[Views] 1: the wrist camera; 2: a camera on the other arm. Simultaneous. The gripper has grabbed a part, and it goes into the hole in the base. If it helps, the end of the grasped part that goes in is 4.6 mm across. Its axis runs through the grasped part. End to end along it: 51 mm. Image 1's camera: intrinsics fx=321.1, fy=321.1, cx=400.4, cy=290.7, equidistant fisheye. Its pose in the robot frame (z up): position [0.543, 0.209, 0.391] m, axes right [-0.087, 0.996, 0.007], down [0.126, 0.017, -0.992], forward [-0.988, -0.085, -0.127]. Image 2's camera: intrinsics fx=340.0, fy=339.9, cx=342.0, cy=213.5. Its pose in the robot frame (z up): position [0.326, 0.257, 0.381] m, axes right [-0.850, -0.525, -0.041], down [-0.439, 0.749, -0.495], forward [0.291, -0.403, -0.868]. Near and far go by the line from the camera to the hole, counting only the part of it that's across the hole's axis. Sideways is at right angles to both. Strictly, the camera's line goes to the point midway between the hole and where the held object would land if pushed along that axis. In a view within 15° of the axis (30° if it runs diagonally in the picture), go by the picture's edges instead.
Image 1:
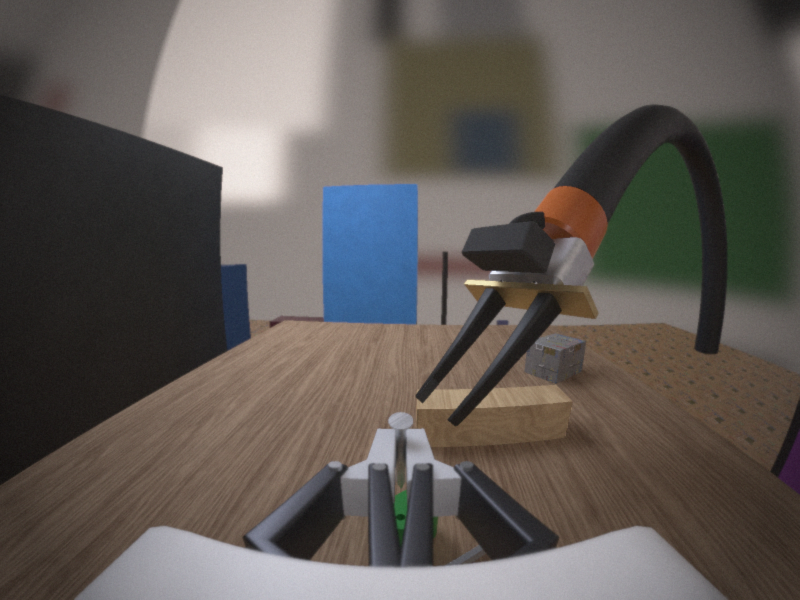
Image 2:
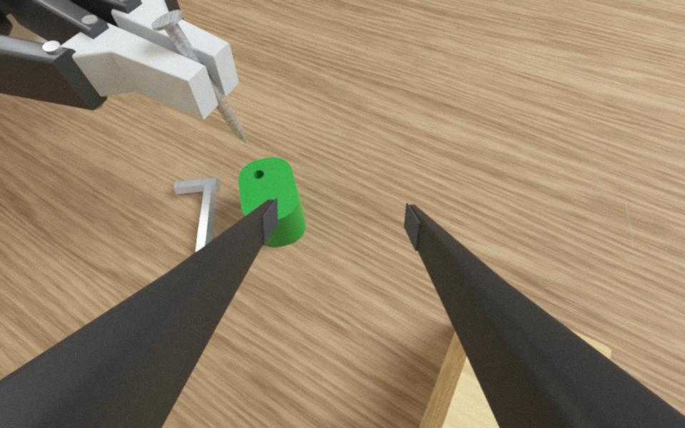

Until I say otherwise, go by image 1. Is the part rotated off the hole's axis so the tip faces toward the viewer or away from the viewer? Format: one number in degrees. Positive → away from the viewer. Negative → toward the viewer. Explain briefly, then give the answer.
Tip at (400, 488)
50 mm back along its center line: (400, 422)
If it were straight, that would be at (401, 405)
The difference has a component of 13.6 px toward the viewer
At about 1.12 px/mm, that's 13.6 / 1.12 = 12.1 mm
Its rear end leans asin(12.1 / 50) = 14° that way, so its tip points away from the viewer
Final answer: 14
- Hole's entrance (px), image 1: (400, 517)
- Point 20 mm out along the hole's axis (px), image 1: (400, 492)
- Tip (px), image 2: (246, 142)
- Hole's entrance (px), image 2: (258, 174)
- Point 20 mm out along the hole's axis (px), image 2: (246, 146)
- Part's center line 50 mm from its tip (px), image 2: (168, 21)
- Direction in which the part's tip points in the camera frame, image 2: [0.25, 0.58, 0.78]
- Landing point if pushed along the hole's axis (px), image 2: (259, 174)
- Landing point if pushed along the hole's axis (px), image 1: (400, 516)
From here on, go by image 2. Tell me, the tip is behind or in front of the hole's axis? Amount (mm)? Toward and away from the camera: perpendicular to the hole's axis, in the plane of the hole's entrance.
In front, 0.5 mm
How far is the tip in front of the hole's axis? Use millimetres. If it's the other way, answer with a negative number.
0.5
